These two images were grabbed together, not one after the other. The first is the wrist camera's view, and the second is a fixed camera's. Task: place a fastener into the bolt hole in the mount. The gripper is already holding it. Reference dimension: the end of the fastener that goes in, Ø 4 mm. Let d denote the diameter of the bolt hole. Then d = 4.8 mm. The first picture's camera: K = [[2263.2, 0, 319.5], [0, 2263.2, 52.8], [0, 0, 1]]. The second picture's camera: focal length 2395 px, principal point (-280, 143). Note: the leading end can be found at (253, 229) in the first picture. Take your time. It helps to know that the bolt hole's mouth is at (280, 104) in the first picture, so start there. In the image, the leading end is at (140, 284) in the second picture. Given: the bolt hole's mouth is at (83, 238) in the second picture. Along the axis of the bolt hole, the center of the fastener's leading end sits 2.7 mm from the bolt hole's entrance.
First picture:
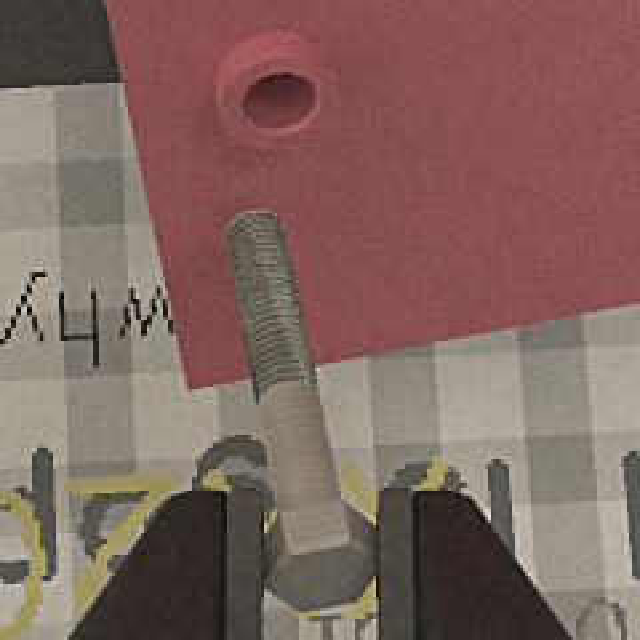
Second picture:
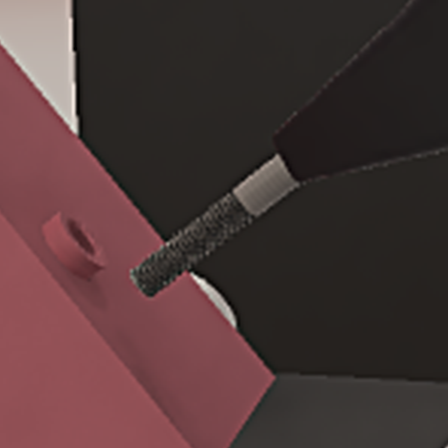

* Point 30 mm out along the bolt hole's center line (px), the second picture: (289, 73)
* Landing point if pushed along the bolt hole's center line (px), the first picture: (247, 201)
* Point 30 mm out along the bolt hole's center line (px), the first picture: (362, 463)
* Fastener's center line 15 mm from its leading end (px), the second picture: (244, 203)

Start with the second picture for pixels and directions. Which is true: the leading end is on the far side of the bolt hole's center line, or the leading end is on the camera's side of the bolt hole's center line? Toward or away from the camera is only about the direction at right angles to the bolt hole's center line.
Camera's side

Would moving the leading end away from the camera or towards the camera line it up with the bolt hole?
Away
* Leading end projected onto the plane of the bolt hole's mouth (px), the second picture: (122, 298)
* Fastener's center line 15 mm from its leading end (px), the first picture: (288, 399)

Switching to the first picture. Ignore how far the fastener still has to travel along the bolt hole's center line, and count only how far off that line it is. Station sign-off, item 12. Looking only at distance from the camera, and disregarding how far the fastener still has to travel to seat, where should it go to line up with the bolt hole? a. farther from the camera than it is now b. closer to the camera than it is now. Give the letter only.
b
